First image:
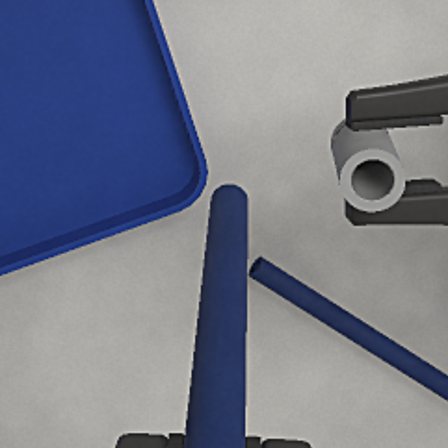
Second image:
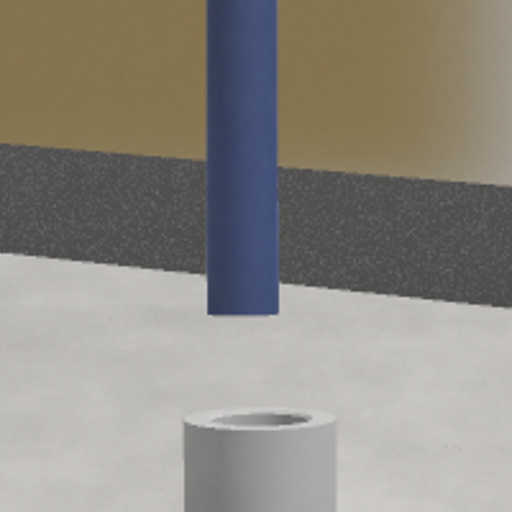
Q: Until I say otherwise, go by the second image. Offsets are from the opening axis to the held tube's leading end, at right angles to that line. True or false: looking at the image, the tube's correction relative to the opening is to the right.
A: True

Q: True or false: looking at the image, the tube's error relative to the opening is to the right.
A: False

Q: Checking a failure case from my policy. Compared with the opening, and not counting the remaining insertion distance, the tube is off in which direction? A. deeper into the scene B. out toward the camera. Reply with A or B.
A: A
